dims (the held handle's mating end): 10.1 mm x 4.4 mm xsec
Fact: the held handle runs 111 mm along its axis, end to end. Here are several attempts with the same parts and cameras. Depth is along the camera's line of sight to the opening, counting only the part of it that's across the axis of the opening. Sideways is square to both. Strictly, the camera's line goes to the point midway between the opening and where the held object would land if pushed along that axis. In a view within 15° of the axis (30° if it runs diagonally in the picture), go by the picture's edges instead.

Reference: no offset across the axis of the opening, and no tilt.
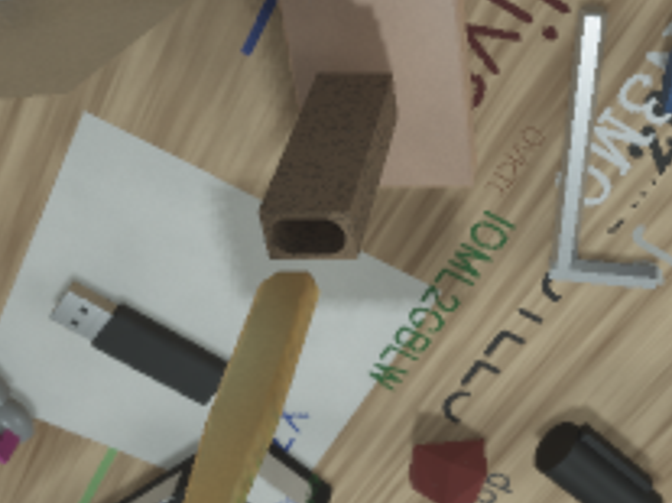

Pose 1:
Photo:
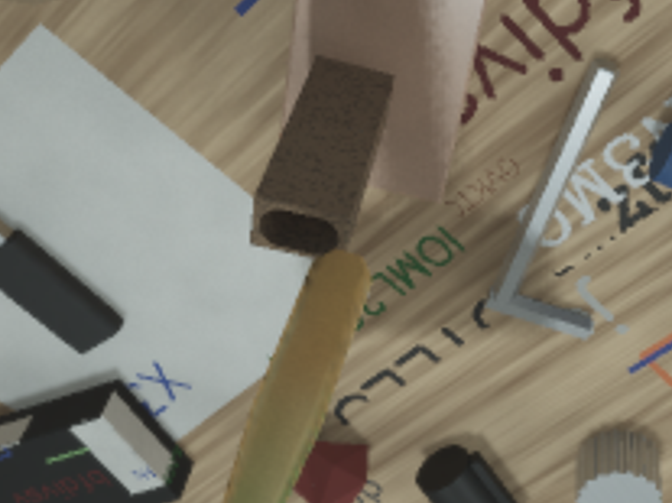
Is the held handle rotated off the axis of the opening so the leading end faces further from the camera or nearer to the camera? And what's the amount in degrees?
6 degrees nearer

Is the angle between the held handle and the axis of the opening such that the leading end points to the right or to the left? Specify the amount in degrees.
3 degrees right

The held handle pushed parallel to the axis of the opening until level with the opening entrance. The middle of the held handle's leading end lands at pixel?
(352, 239)

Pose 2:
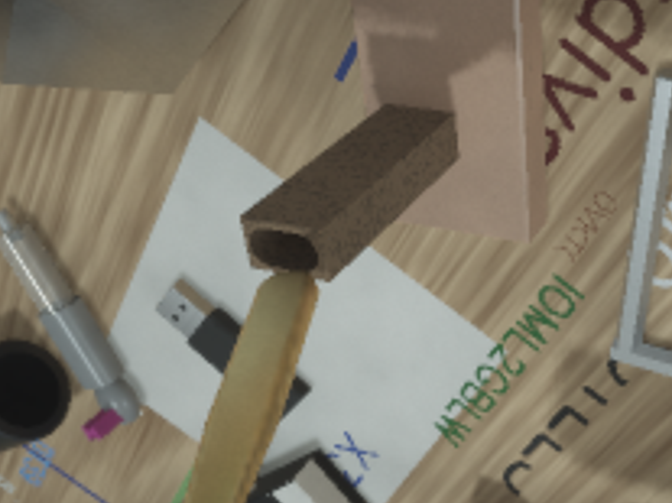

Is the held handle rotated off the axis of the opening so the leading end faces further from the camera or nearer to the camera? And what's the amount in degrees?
10 degrees further

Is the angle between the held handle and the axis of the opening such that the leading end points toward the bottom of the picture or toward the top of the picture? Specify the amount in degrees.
17 degrees up

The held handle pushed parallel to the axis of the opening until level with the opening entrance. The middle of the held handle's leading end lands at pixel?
(306, 265)

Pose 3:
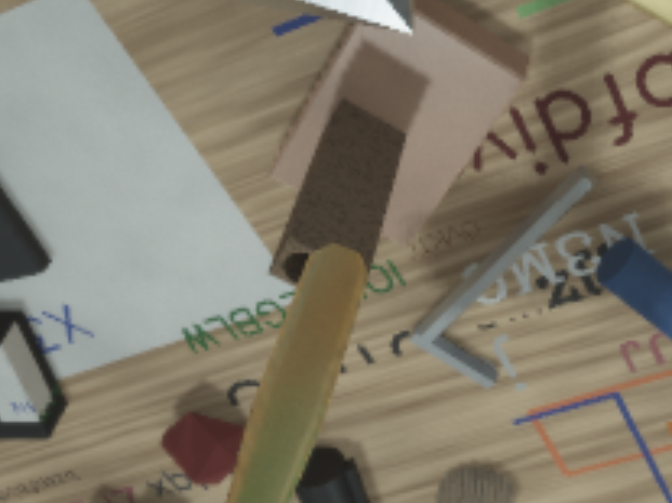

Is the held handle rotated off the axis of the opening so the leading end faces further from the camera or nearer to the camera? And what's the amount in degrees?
5 degrees nearer

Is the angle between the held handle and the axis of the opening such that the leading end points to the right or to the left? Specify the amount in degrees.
1 degree right

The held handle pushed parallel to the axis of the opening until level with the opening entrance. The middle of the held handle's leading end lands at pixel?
(360, 199)

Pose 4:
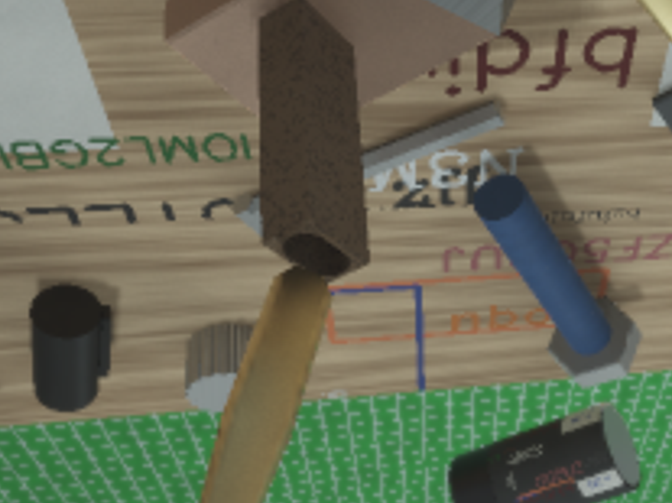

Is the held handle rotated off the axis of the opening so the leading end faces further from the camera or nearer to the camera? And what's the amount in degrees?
17 degrees further

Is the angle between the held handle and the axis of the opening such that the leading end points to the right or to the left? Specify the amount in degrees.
12 degrees right

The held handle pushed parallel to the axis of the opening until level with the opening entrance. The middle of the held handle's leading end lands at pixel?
(306, 260)

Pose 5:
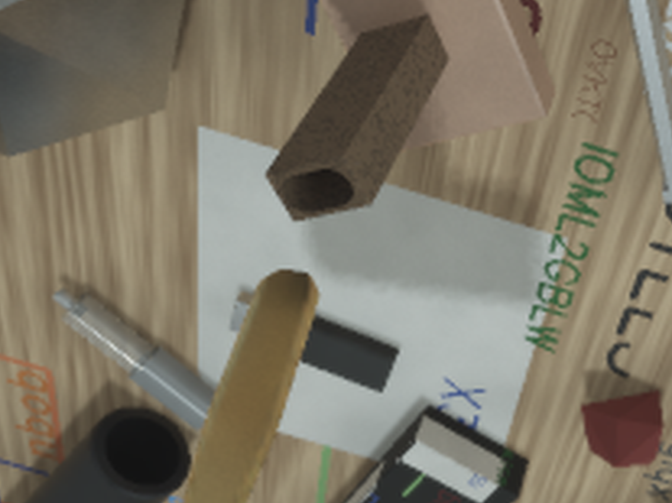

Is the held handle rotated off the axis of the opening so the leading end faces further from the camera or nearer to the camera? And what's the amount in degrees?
7 degrees further

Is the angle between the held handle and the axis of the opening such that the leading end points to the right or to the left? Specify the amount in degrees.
6 degrees left

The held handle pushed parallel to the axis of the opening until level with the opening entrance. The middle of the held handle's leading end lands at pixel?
(319, 232)

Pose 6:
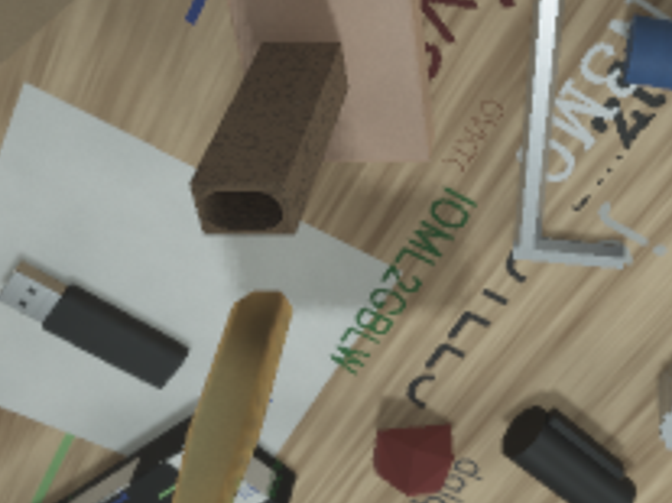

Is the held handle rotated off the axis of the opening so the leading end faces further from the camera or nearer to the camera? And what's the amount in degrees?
6 degrees further

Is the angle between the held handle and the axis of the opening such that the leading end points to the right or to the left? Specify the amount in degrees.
1 degree left

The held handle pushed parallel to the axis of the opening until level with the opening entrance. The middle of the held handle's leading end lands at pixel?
(275, 271)

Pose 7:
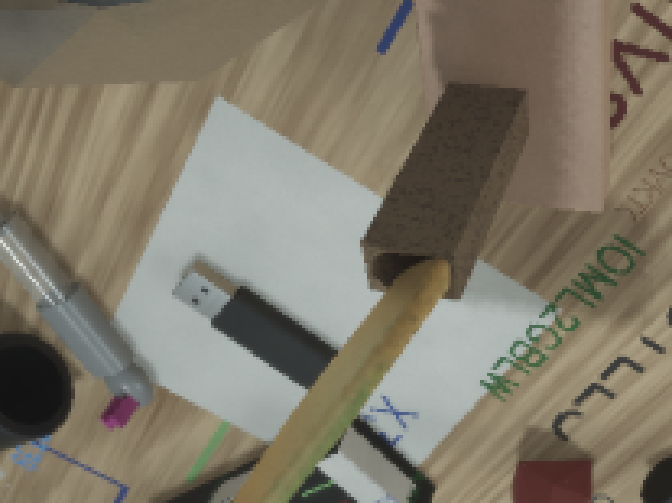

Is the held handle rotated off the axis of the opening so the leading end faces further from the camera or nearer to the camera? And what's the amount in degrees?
7 degrees nearer

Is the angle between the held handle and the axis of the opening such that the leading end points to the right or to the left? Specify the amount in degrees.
9 degrees right

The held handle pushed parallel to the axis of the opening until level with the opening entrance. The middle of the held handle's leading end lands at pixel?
(435, 263)
